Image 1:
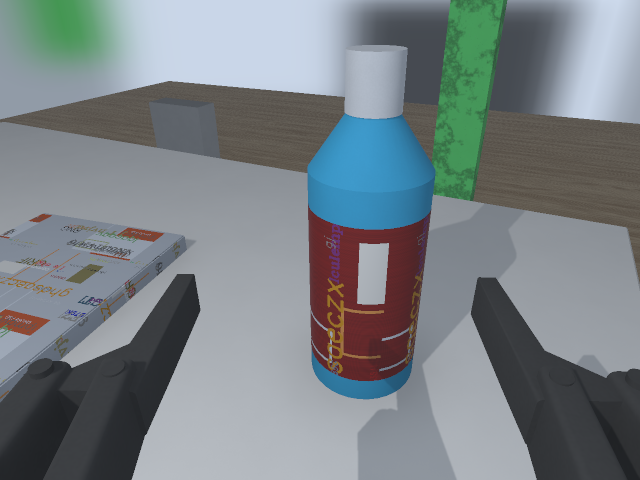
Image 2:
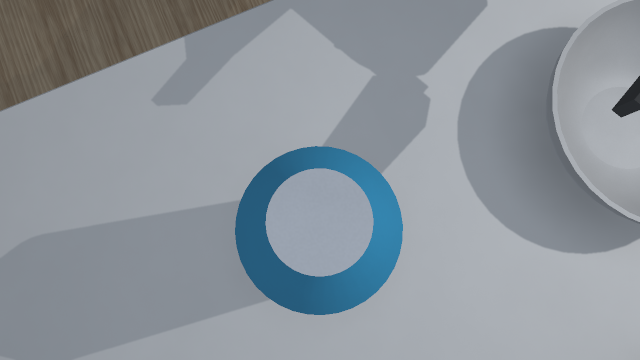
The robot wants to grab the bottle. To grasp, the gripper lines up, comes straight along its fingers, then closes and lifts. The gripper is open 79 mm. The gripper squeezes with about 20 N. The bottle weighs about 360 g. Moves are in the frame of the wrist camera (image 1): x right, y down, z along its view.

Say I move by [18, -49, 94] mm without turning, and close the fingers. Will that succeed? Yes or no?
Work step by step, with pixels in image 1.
Open fingertips: [285, 171] and [445, 172]
Their height above the table: 134 mm
Way in: clear.
The fingers overlap it by 23 mm from their tips.
Width at the pads: 61 mm
Once gripped, the pads press on it about 20° from head-on.
Weight: about 360 g
Center of mass: [366, 259]
The pads can hold that.
Answer: Yes
